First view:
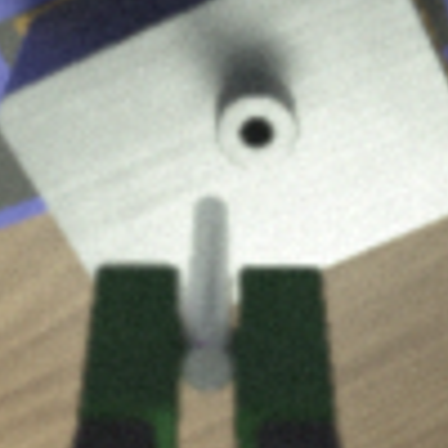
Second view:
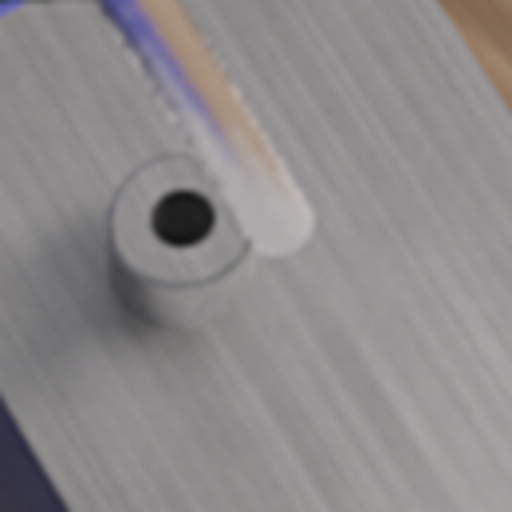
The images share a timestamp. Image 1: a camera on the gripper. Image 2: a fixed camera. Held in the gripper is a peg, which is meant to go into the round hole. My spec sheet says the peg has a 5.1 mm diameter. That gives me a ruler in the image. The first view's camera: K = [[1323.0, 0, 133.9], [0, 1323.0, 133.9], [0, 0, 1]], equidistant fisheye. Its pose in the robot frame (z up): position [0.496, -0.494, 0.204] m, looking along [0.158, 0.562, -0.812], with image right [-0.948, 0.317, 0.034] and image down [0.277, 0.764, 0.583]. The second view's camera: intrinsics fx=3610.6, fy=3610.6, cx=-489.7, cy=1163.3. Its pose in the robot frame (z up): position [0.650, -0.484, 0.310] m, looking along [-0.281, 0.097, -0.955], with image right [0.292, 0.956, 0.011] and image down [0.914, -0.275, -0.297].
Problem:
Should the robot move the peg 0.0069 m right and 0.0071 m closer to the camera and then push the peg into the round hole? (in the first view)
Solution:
No. Tilt the peg's rear end 18° farther from the camera, pivoting on its leading end. Then make that move, and slide it straight in.

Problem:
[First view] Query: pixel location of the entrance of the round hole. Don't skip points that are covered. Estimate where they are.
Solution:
[256, 133]

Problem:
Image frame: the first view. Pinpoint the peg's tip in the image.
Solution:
[210, 211]

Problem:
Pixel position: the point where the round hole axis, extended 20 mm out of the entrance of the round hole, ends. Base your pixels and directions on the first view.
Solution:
[260, 198]

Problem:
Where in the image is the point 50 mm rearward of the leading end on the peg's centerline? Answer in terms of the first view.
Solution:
[209, 306]

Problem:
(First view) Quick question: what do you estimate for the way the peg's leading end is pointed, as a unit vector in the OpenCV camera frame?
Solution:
[0.06, -0.15, 0.99]

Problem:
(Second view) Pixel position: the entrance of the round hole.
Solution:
[182, 218]

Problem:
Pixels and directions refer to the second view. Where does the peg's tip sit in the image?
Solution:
[282, 228]

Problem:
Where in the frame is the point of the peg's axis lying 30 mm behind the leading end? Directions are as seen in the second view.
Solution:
[173, 56]

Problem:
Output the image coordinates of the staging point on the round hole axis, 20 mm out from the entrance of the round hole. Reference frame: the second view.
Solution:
[187, 99]

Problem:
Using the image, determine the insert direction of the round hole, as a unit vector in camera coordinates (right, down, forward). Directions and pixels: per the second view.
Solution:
[0.16, 0.21, 0.96]

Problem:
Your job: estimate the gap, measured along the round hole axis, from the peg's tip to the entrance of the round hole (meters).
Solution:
0.0103 m

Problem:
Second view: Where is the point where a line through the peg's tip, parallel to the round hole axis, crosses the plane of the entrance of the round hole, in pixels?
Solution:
[276, 286]

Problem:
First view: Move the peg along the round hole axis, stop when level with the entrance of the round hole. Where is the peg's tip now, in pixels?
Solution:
[211, 177]

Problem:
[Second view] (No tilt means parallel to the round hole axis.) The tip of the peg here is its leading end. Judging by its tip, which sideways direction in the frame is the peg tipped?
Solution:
Right

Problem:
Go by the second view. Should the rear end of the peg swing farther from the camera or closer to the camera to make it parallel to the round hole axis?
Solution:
farther

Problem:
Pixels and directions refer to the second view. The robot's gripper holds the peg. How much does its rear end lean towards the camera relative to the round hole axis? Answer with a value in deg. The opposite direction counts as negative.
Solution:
2
